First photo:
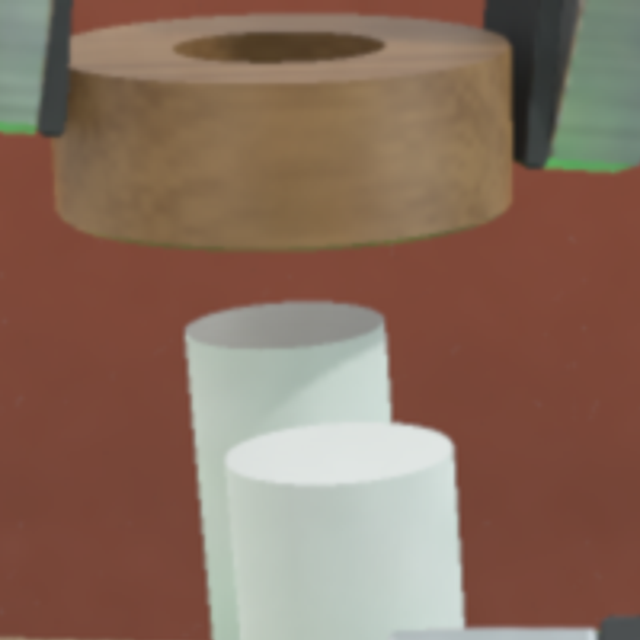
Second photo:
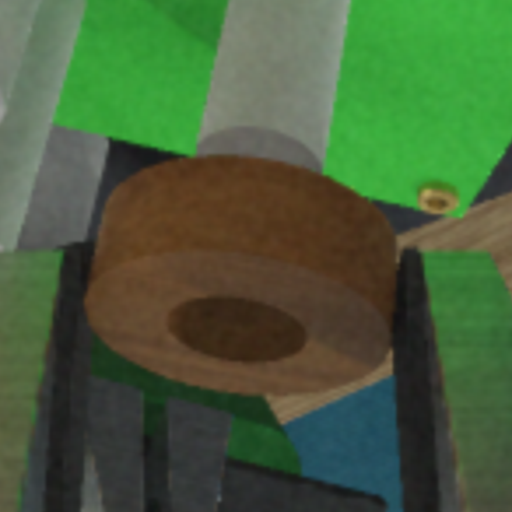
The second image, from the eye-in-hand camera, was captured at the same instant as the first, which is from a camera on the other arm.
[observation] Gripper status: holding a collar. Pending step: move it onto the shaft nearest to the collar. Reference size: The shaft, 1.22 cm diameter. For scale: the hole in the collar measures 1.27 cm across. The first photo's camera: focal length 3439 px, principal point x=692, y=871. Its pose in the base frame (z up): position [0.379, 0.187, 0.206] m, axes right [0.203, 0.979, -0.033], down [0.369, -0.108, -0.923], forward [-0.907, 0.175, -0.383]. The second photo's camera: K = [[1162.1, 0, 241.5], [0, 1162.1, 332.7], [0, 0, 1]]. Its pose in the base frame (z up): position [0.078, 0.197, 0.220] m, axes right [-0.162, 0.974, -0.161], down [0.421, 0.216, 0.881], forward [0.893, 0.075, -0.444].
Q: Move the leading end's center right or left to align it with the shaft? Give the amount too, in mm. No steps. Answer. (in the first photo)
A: Left, 1 mm

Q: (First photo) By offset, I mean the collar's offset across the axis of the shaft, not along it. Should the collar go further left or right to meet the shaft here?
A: left

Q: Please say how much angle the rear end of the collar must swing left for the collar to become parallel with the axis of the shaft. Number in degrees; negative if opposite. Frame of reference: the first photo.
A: 2

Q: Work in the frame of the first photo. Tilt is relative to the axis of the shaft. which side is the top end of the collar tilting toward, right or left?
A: right

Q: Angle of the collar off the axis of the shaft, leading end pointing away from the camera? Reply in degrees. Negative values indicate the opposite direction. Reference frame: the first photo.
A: 0

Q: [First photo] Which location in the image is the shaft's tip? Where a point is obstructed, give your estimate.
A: x=285, y=325

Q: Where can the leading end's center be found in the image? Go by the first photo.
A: x=286, y=206

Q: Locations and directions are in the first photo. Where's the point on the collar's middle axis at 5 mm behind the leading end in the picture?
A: x=282, y=122

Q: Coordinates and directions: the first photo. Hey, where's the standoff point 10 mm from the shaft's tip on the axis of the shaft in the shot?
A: x=272, y=162

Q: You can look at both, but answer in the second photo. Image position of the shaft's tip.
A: x=258, y=166

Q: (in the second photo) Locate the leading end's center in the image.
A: x=249, y=240

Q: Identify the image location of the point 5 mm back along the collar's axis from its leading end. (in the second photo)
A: x=243, y=287

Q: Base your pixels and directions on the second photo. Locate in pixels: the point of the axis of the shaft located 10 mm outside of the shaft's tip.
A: x=241, y=256

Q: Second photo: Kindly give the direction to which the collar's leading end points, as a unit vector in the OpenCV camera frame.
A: [0.13, -0.89, 0.44]

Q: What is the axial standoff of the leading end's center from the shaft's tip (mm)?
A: 8 mm

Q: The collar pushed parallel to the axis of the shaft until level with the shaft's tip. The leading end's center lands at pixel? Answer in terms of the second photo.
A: x=262, y=173

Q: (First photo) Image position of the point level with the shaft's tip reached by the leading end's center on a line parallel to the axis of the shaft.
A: x=295, y=328
